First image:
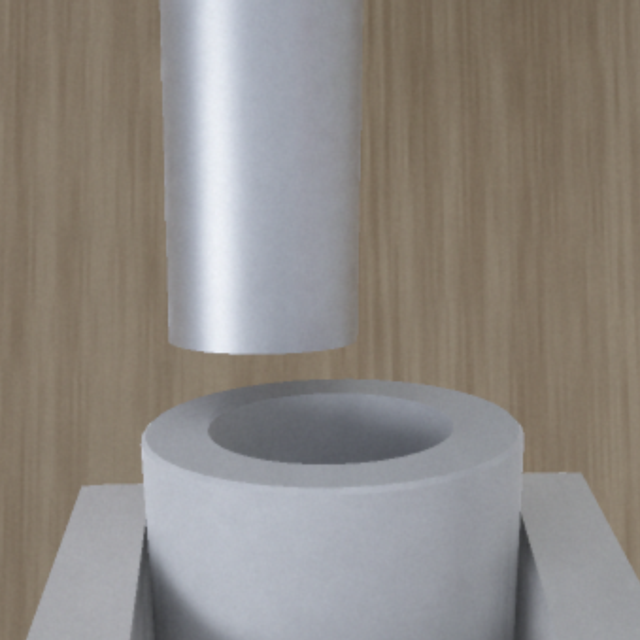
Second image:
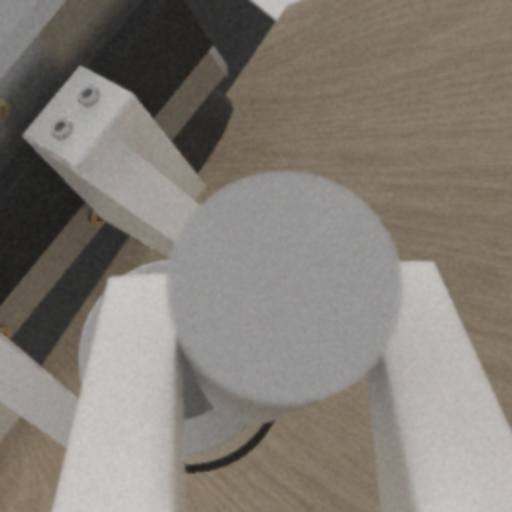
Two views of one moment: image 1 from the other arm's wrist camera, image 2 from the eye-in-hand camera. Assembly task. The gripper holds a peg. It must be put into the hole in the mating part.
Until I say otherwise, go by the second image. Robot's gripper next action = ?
Tilt the peg's back end 2° left and 4° toward the top of the picture, pivoting on its leading end. Shift the peg 12 mm left and 3 mm toward the top of the picture. Then push it straight in.
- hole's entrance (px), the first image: (329, 425)
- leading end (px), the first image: (262, 339)
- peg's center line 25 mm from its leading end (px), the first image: (261, 52)
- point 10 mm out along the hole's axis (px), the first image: (328, 309)
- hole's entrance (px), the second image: (176, 355)
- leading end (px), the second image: (253, 367)
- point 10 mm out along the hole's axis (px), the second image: (171, 346)
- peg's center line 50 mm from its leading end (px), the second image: (264, 339)
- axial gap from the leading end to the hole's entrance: 5 mm
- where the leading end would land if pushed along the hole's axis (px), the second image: (254, 371)
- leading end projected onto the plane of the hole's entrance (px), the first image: (264, 392)

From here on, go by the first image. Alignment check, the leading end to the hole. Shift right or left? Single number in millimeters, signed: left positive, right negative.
-6

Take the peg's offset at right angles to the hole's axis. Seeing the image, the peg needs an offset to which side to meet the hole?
The right

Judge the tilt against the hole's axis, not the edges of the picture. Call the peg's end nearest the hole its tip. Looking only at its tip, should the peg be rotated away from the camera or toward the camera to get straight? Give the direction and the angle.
Away from the camera, 4°

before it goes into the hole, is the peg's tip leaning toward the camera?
yes
